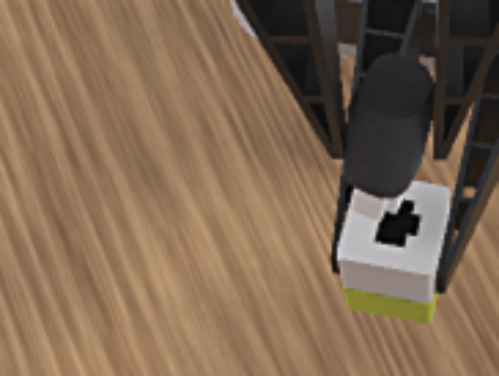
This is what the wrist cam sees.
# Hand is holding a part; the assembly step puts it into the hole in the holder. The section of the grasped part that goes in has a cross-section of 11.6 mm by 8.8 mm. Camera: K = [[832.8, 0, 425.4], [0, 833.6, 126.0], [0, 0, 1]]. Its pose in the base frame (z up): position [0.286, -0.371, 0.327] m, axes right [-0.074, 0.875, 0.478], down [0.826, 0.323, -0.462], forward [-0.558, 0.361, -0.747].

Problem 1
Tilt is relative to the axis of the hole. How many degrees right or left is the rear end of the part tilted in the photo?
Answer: 7° right.
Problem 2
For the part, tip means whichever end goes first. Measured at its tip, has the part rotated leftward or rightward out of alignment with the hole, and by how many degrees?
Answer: Leftward, 7°
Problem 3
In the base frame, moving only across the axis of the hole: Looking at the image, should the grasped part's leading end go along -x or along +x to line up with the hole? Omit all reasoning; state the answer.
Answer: +x
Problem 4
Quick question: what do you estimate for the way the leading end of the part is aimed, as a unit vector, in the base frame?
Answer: [-0.02, 0.36, -0.93]
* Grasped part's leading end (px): (377, 195)
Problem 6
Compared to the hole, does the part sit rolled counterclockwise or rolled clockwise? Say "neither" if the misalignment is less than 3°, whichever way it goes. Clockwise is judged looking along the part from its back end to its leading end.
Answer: Clockwise
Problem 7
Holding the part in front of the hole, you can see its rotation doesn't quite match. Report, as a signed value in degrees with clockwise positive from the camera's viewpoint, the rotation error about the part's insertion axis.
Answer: +12 degrees
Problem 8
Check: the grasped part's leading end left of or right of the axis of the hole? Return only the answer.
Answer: Left
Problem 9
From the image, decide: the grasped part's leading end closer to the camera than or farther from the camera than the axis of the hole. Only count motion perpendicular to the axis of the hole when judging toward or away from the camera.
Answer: Farther
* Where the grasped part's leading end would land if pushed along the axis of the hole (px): (378, 216)
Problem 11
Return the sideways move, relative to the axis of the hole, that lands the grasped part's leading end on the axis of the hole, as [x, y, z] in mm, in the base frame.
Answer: [1.1, 3.4, 1.8]
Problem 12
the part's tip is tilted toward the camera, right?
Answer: no
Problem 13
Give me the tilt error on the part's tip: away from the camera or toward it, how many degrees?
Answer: Away from the camera, 2°
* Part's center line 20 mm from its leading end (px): (385, 149)
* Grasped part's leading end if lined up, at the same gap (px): (393, 201)
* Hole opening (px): (394, 221)
